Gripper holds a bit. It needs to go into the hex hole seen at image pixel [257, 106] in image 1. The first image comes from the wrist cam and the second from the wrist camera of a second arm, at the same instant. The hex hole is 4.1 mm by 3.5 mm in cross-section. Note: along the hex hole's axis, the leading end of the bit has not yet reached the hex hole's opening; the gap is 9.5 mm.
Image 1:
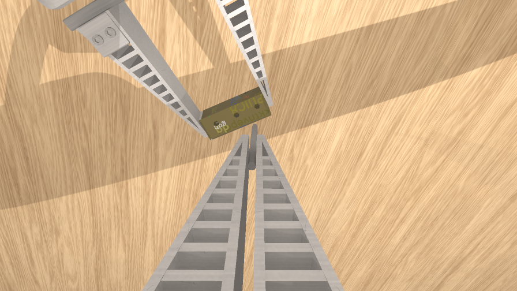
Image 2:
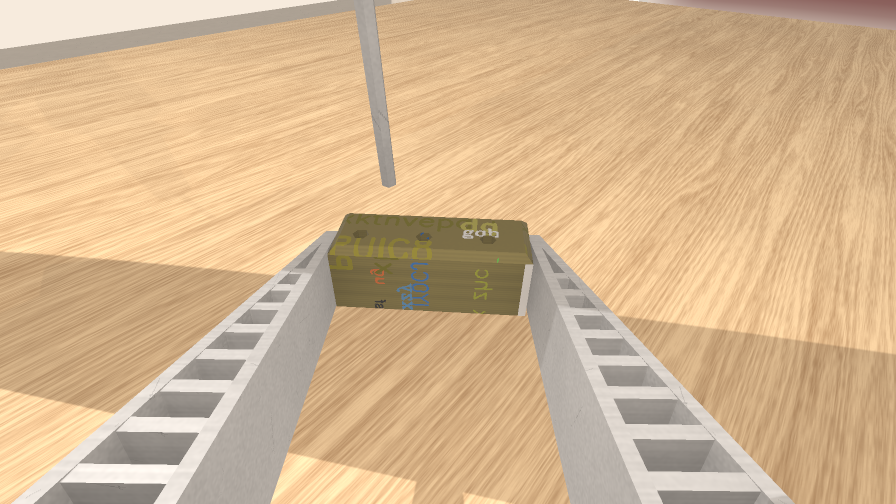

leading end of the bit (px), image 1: (254, 126)
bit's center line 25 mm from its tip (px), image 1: (254, 135)
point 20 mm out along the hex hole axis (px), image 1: (259, 118)
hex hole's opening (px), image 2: (360, 234)
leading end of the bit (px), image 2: (389, 183)
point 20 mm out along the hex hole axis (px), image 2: (351, 158)
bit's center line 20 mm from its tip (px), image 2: (379, 112)
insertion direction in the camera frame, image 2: [-0.01, 0.80, 0.60]
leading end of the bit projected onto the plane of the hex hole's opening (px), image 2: (391, 215)
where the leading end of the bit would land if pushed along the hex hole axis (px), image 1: (253, 120)
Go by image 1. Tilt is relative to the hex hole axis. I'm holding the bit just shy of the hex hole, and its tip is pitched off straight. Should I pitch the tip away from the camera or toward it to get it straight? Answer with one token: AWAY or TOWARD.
TOWARD
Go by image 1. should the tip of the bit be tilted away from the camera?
no
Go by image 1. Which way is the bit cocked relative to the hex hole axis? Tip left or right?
right
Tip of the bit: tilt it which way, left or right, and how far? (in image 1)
3° to the left
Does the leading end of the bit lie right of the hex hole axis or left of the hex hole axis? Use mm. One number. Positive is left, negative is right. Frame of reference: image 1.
4.3
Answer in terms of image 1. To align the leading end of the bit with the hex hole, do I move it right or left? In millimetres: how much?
right, 4.3 mm
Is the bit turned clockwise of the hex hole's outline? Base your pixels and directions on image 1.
Yes.
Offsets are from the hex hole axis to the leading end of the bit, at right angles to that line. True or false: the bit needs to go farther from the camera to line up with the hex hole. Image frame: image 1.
False
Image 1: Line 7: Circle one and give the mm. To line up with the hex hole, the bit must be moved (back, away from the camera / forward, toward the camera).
Forward, toward the camera, 9.9 mm
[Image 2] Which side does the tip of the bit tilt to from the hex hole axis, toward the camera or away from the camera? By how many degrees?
away, 14 deg
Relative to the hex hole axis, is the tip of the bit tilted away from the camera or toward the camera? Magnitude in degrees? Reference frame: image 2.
away, 14 deg
